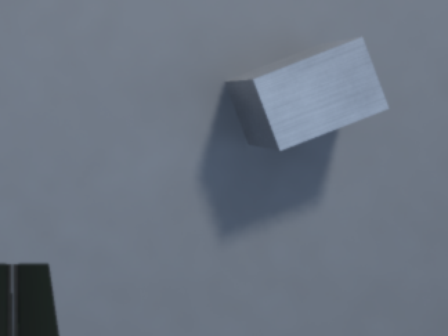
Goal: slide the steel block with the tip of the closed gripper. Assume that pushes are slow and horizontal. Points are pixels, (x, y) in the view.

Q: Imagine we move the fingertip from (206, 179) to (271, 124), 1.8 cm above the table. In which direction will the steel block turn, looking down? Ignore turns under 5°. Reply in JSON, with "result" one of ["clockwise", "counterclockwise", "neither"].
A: {"result": "neither"}
